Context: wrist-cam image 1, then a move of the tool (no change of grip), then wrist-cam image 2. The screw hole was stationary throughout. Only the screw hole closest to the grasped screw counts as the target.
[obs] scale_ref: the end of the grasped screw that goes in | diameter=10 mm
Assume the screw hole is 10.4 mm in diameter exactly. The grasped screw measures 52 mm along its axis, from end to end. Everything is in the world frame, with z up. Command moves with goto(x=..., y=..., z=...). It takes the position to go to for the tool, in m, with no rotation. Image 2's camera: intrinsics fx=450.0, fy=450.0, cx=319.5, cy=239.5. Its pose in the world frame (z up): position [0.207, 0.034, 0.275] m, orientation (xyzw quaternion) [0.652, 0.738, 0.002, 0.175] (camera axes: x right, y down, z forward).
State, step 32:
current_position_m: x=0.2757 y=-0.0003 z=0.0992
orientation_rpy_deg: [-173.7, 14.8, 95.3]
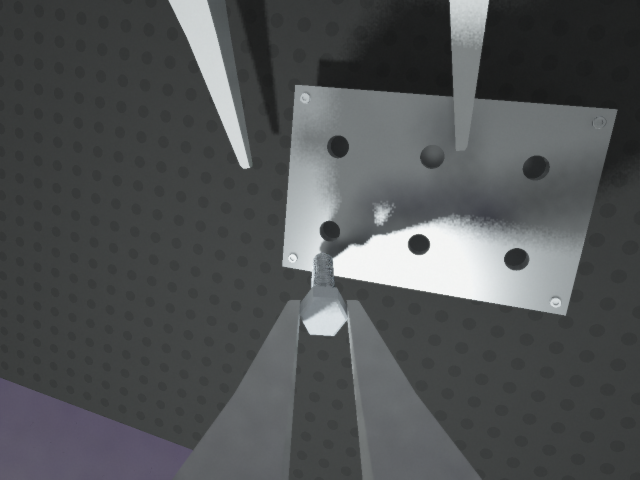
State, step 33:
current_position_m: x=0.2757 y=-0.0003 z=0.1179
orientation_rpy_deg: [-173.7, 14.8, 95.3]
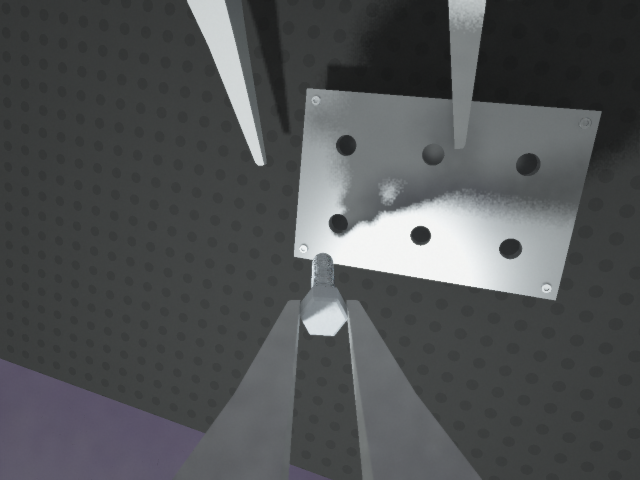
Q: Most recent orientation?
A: [-173.7, 14.8, 95.3]
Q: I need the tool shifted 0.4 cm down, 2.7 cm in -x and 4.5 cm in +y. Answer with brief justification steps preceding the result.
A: Now at x=0.2757 y=-0.0003 z=0.1179
Move by x=-0.0270 y=0.0450 z=-0.0040
x: 0.2757 - 0.0270 = 0.2487
y: -0.0003 + 0.0450 = 0.0447
z: 0.1179 - 0.0040 = 0.1139
Final answer: goto(x=0.2487, y=0.0447, z=0.1139)
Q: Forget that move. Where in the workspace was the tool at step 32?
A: x=0.2757 y=-0.0003 z=0.0992
